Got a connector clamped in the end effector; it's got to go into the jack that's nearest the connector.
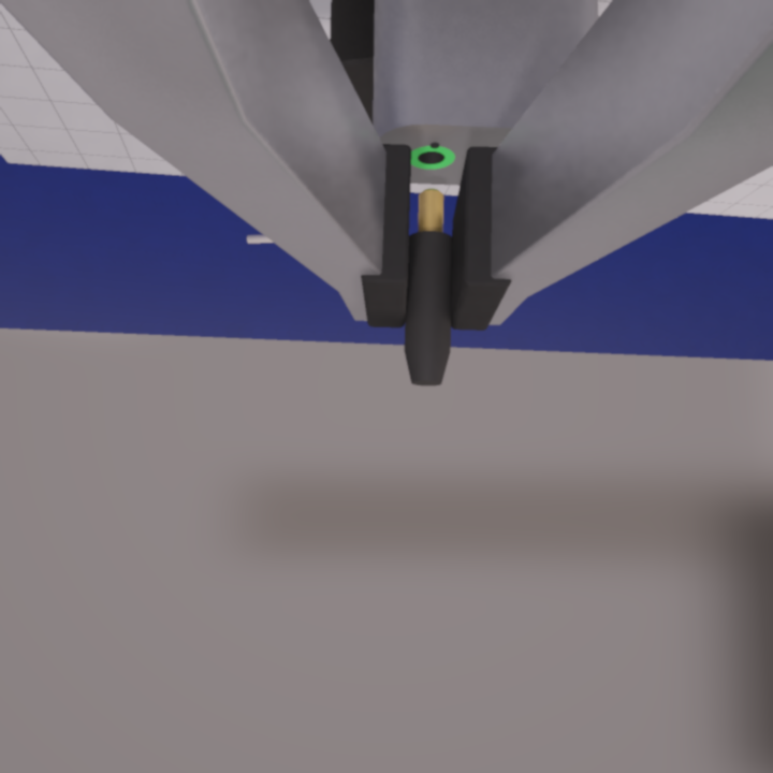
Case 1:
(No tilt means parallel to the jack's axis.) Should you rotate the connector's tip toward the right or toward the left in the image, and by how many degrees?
Toward the left, 2°
